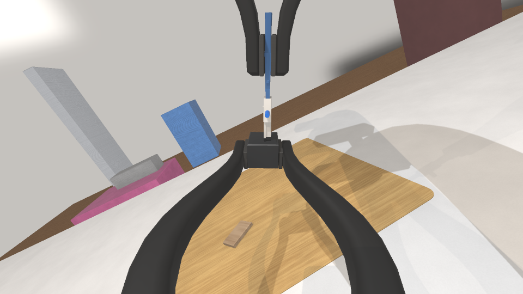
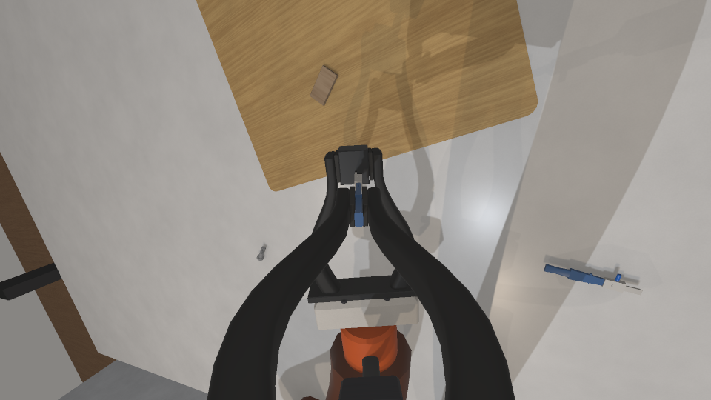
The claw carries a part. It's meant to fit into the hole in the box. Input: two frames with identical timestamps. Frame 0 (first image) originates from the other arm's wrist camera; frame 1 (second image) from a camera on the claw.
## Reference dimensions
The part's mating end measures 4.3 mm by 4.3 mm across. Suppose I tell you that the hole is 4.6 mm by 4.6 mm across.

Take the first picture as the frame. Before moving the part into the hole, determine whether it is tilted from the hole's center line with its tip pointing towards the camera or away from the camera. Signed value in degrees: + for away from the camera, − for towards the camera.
0.0
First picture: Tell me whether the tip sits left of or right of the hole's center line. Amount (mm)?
0.0 mm
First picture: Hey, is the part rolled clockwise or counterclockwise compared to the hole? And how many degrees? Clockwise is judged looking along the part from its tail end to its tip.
Unclear from this view: somewhere between 32.0 degrees clockwise and 4.0 degrees counterclockwise. I'd look again from closer, or from another side.
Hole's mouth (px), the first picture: (267, 140)
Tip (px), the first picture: (267, 136)
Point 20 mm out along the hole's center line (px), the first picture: (267, 108)
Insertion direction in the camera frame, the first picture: [0.00, 0.91, 0.41]
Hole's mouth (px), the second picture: (358, 174)
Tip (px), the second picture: (358, 175)
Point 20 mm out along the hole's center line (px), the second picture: (358, 184)
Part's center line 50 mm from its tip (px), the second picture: (358, 206)
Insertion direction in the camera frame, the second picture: [0.00, -0.36, 0.93]
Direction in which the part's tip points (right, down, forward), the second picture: [0.00, -0.36, 0.93]
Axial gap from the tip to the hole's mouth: 2.4 mm
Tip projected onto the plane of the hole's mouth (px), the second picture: (358, 174)
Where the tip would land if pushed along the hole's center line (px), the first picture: (267, 140)
